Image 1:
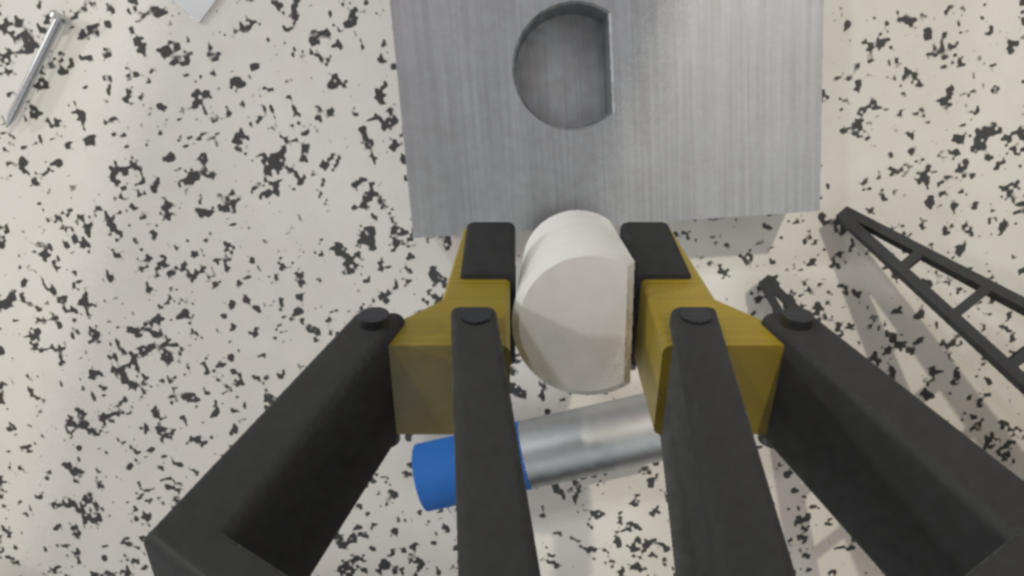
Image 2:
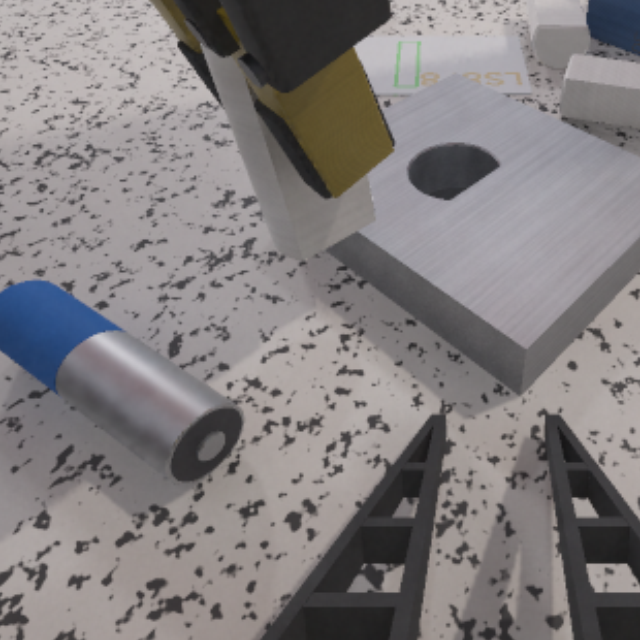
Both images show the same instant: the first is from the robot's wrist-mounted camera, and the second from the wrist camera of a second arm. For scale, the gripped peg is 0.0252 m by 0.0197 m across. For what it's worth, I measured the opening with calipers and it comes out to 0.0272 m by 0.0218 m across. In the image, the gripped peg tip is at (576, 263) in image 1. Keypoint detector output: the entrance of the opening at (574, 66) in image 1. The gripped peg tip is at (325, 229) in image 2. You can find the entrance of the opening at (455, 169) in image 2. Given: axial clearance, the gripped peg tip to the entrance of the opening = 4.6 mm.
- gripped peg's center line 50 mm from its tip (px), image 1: (587, 318)
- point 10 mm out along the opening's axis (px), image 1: (577, 63)
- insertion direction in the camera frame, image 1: [0.02, -0.22, 0.98]
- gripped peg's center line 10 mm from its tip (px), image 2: (316, 197)
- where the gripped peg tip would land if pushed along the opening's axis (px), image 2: (328, 243)
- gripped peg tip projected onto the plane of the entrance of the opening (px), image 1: (575, 259)
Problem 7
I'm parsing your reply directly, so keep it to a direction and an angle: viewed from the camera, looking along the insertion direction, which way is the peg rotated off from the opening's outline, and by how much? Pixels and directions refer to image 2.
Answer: clockwise 4°
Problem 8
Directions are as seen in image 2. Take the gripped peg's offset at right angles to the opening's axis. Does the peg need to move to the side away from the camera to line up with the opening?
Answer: Yes
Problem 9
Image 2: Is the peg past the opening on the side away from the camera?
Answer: No
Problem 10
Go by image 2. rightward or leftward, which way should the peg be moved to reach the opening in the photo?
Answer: rightward
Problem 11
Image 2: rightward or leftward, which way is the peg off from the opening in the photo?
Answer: leftward
